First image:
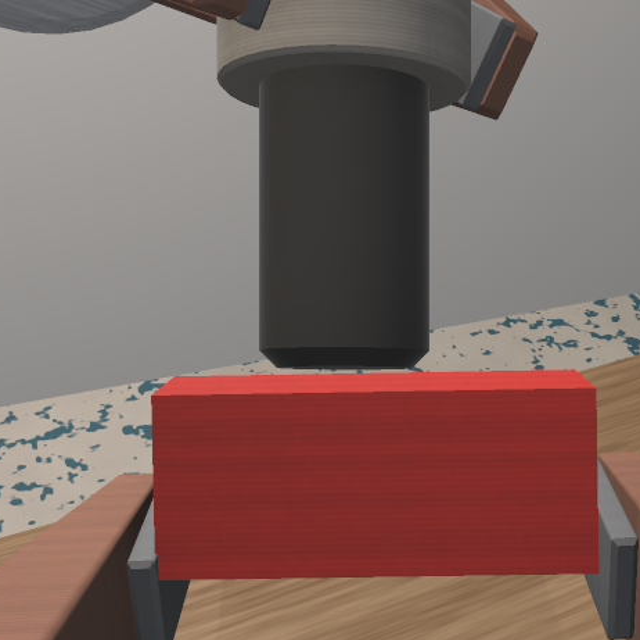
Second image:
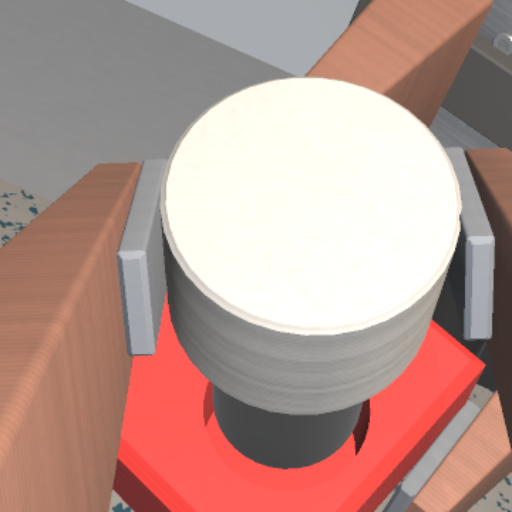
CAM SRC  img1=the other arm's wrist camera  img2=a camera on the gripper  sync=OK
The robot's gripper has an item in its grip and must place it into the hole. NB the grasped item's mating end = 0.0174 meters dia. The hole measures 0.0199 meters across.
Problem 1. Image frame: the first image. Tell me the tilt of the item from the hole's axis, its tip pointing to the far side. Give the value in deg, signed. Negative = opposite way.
-1

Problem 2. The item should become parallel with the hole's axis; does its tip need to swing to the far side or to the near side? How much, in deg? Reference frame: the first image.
Far side, 1°

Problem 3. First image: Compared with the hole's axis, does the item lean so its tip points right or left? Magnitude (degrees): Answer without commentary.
Left, 1°

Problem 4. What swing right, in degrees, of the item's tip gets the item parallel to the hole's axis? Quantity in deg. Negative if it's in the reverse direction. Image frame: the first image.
1

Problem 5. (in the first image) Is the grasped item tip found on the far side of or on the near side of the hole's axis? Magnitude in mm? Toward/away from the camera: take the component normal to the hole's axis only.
Near side, 0.3 mm
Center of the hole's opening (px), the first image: (341, 374)
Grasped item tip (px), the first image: (344, 368)
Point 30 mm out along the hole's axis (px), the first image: (335, 82)
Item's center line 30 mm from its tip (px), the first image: (344, 76)
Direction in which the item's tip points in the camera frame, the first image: [0.00, 1.00, 0.00]
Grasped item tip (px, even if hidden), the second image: (286, 400)
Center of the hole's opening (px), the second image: (287, 406)
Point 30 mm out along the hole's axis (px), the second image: (310, 290)
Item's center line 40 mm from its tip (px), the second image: (308, 231)
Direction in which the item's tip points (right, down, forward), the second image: [-0.10, 0.59, 0.80]
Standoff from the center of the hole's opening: 0.7 mm
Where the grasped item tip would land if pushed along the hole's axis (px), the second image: (286, 403)
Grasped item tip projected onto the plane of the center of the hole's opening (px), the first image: (344, 374)

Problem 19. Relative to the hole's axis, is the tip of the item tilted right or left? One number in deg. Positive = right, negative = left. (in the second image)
1

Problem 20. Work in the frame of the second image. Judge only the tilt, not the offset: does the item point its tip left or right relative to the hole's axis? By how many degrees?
Right, 1°
